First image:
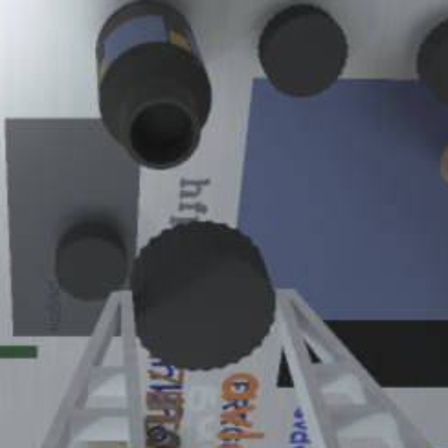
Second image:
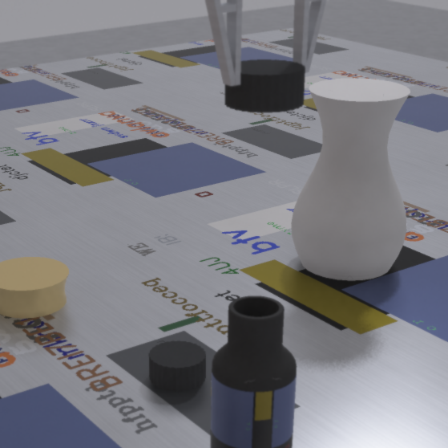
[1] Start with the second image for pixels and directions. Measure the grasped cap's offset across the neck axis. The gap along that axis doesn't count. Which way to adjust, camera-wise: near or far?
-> Far.
